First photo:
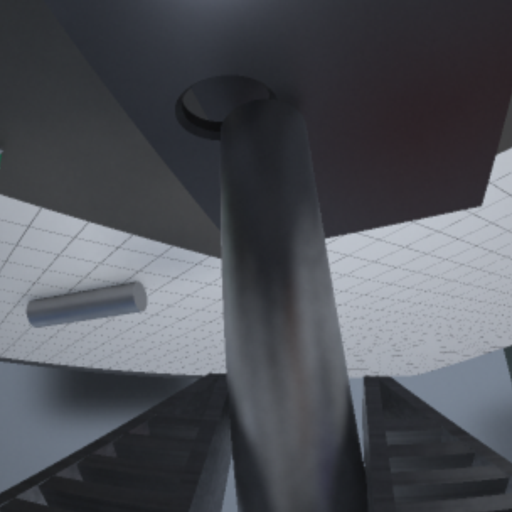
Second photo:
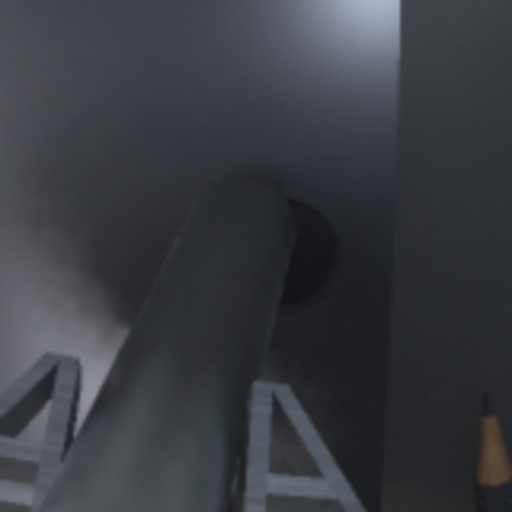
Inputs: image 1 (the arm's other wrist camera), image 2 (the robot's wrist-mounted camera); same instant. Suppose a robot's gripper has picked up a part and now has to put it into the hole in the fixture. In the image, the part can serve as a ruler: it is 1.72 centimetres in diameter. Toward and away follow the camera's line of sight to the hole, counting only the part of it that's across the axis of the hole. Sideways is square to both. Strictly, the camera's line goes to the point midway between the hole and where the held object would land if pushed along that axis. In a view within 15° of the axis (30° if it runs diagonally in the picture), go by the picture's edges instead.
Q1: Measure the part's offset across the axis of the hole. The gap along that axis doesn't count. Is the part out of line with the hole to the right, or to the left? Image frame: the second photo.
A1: left
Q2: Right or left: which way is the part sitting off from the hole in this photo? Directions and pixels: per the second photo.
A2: left
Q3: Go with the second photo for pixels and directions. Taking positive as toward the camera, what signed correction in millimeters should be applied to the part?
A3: -3 mm
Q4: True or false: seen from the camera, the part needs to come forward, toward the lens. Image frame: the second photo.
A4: False
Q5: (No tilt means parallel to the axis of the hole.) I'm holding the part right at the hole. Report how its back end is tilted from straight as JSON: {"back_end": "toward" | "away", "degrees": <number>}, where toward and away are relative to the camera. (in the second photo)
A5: {"back_end": "away", "degrees": 11}
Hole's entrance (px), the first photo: (226, 110)
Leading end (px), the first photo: (263, 132)
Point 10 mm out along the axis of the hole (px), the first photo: (229, 152)
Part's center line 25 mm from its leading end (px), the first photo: (272, 234)
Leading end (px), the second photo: (242, 226)
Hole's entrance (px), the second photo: (279, 257)
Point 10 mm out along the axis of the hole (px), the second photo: (272, 274)
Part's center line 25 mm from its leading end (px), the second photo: (214, 302)
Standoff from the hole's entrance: 3 mm
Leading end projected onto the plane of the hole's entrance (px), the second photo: (244, 221)
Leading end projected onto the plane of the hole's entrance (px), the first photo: (262, 120)
